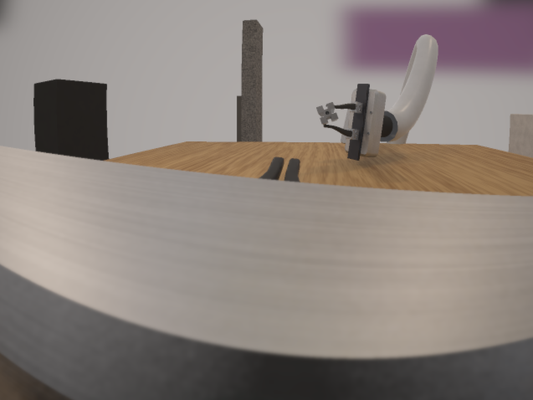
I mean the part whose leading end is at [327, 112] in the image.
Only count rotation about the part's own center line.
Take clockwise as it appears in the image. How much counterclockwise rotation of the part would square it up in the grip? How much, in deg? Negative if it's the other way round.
-27
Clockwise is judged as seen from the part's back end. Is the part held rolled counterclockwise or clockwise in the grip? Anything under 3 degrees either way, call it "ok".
Clockwise
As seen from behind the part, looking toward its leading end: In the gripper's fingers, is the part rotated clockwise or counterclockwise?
Clockwise
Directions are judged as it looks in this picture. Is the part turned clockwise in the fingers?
No
